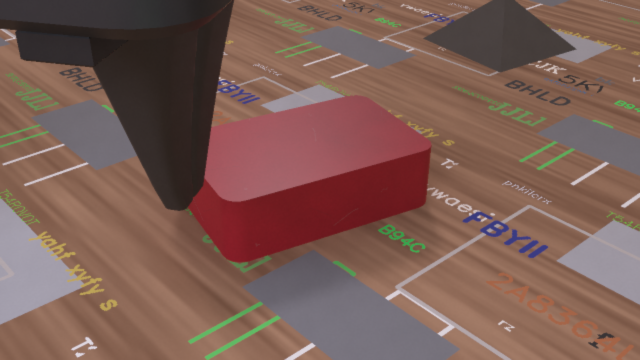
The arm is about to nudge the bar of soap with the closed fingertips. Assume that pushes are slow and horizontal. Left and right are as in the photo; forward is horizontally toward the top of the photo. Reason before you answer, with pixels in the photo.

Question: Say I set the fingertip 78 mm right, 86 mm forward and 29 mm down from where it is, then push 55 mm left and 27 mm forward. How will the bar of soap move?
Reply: Center of mass: [303, 170]
Path: [425, 143] to [287, 112]
Looking along the push, its line passes 44 mm right of the center of mass.
Pushing on the right turns it counterclockwise.
Answer: It slides, and turns counterclockwise by about 30° (seen from above).
